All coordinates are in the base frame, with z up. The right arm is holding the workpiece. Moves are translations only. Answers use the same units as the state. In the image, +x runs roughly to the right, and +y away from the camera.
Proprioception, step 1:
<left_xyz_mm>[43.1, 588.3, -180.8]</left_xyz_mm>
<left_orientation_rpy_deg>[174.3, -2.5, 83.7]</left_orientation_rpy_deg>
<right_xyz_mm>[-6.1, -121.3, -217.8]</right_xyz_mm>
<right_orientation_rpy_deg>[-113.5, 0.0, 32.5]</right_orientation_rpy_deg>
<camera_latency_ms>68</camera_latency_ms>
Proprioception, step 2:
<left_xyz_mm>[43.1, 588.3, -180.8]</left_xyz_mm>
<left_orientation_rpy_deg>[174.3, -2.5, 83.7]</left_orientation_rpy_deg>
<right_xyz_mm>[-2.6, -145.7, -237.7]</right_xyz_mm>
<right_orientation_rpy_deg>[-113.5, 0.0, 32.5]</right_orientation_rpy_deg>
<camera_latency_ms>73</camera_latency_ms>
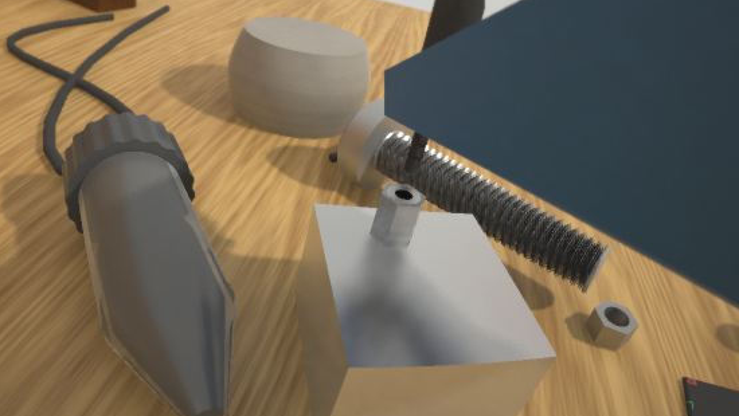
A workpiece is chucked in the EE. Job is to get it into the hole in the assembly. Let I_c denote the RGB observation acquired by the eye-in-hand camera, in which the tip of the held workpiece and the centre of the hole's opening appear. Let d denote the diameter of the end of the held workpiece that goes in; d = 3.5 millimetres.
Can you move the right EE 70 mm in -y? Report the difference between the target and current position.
[0.0, -70.0, 0.0]

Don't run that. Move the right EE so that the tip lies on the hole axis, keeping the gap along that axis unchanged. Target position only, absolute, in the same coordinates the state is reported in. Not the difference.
[-4.0, -156.5, -237.7]
